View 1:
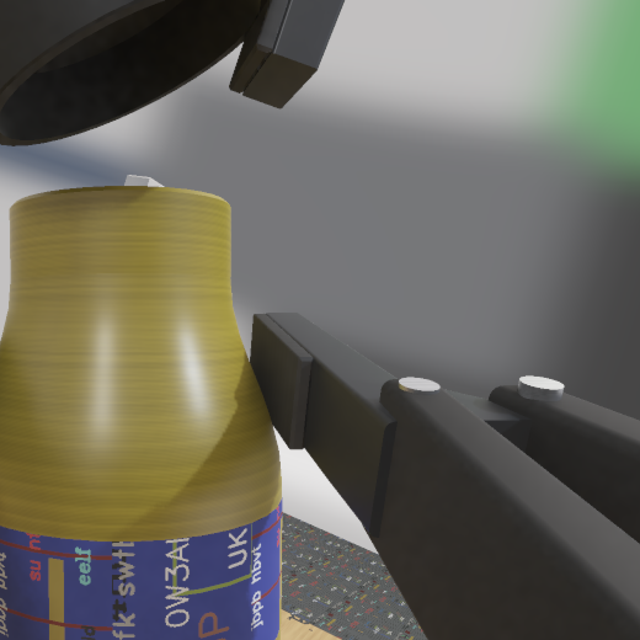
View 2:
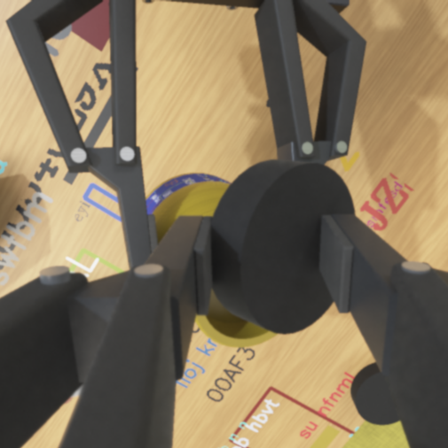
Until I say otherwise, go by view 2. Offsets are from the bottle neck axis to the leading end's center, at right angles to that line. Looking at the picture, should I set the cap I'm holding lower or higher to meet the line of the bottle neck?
lower
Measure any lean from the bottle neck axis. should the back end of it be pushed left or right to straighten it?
left
